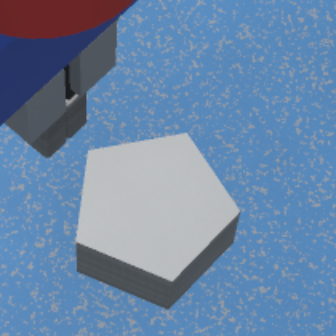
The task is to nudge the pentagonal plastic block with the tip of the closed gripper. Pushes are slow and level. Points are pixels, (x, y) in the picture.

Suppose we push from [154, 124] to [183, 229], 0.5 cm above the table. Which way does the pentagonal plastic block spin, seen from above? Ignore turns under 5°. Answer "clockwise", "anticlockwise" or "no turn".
clockwise

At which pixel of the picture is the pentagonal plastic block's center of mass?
[151, 218]

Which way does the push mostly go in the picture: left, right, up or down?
down
